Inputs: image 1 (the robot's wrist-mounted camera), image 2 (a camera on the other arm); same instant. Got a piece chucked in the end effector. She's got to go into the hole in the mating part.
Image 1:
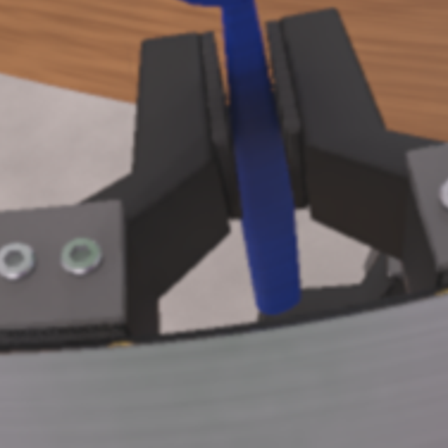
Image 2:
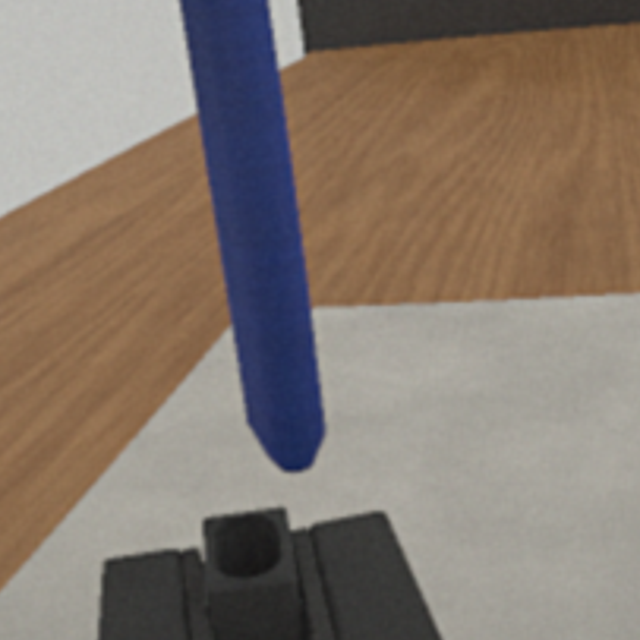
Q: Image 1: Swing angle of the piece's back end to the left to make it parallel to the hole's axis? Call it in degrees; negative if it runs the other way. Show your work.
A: Leading end at (279,305)
50 mm back along its center line: (264,190)
If it were straight, that would be at (262,190)
The difference has a component of 2.1 px to the right
At about 5.68 px/mm, that's 2.1 / 5.68 = 0.4 mm
Its back end leans asin(0.4 / 50) = 0° that way
Answer: 0
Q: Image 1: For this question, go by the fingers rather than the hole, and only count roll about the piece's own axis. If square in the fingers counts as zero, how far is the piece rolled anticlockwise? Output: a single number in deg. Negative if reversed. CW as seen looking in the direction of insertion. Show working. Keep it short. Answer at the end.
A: Across its leading end, its midline runs from (266,310) to (292,300)
Square in the fingers, that would run from (265,307) to (293,303)
So it's rolled about 14° anticlockwise
Answer: 14
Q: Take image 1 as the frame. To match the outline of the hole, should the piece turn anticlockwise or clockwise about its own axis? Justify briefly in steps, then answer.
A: Across its leading end, its midline runs from (266,310) to (292,300)
Matched to the hole, that would run from (265,305) to (293,305)
So it's rolled about 24° anticlockwise
Answer: Clockwise
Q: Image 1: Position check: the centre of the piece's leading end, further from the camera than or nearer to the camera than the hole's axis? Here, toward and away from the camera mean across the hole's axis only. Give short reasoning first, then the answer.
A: Image 1: leading end at (279,305), hole at (284,344)
Image 2: leading end at (290,458), hole at (247,545)
Let g be the gap along the axis, d the offset away from image 1's camera, and s the offset to the right in image 1
s ≈ 0.2 mm
In image 1 it looks 9.2 mm out along the axis: 0.38 g + 0.92 d = 9.2
In image 2 it looks 8.2 mm out along the axis: 0.81 g + 0.08 d - 0.59 s = 8.2
Solving: g = 9.7 mm, d = 6.0 mm
Answer: Further
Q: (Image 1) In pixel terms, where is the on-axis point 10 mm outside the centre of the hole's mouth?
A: (281,328)
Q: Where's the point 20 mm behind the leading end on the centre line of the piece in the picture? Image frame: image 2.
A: (265,284)
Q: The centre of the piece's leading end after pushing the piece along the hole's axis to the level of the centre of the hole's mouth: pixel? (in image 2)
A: (300,533)
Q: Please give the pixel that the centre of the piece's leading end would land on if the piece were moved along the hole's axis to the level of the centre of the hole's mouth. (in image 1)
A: (282,322)
